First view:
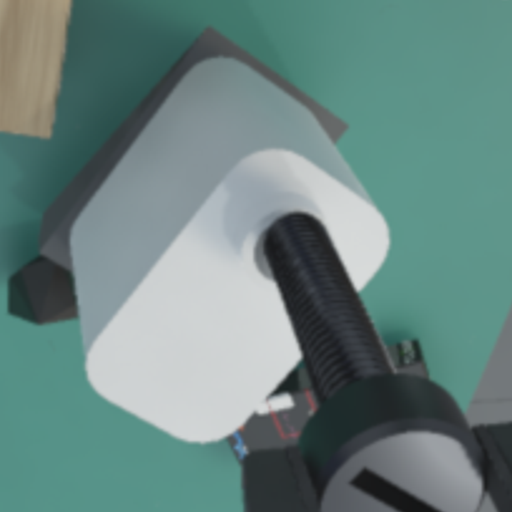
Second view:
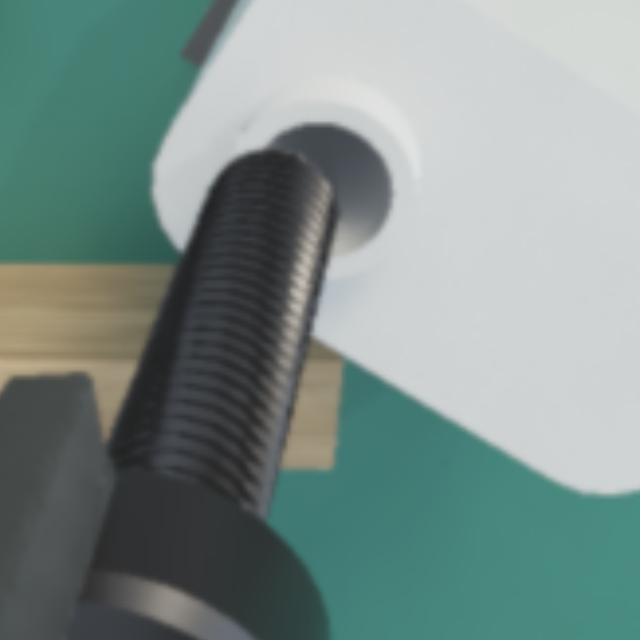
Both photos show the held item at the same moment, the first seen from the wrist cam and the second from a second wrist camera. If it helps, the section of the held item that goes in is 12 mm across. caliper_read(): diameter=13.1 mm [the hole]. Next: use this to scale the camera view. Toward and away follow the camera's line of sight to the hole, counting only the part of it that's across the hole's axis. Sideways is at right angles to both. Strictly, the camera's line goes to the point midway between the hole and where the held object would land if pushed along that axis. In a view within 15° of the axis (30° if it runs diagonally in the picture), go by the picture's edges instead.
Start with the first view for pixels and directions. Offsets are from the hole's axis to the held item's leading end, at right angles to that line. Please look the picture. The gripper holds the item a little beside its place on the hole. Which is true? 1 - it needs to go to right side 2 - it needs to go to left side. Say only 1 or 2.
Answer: 2
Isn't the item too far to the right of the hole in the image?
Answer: Yes
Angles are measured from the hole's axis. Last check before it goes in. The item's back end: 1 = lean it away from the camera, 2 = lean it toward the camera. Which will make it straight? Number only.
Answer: 1
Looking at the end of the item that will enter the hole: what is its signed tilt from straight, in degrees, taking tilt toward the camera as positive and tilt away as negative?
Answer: -2°
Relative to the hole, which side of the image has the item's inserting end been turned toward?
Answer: Right
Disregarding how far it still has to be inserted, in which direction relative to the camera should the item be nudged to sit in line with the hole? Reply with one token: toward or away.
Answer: away
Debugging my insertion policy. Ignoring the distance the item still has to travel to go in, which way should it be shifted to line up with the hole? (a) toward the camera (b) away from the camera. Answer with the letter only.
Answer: b
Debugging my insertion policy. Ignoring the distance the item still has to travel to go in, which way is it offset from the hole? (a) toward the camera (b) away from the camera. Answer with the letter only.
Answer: a
